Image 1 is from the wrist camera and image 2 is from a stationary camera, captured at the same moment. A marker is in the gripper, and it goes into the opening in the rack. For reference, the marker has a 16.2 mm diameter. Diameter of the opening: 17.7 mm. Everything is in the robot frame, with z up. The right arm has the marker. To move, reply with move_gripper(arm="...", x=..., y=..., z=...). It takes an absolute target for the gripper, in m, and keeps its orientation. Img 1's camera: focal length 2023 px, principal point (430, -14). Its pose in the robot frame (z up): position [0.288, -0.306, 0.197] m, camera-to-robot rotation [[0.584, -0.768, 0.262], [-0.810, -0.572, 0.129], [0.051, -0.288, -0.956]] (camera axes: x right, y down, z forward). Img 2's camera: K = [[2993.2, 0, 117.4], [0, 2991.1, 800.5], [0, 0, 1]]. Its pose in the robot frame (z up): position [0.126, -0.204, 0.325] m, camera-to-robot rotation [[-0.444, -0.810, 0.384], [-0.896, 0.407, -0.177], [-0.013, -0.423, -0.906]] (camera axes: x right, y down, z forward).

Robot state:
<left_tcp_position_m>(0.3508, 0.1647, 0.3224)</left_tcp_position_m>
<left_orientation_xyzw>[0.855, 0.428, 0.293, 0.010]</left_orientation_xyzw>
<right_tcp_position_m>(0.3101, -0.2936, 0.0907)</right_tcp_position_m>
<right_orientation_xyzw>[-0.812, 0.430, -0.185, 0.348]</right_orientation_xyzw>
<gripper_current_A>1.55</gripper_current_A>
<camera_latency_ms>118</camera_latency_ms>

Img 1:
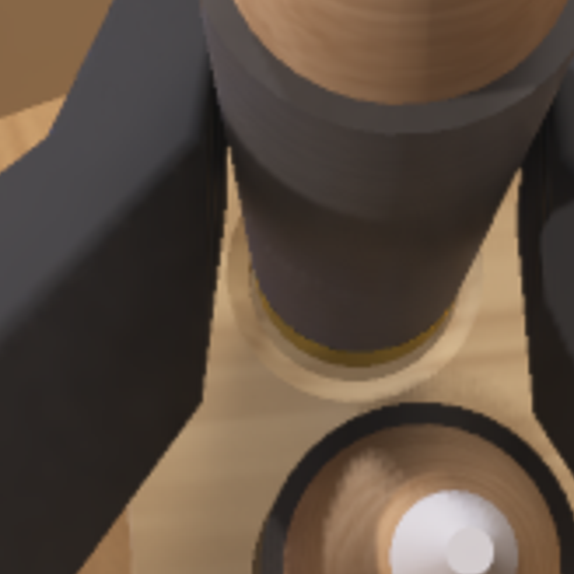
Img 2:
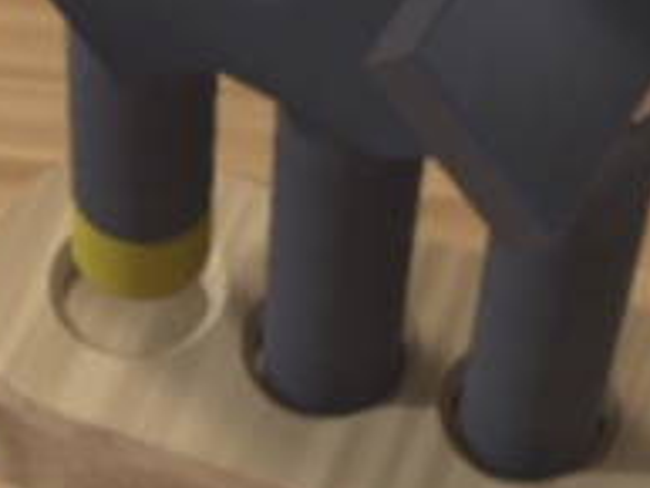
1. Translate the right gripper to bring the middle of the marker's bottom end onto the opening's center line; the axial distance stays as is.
move_gripper(arm="right", x=0.3106, y=-0.2932, z=0.0907)
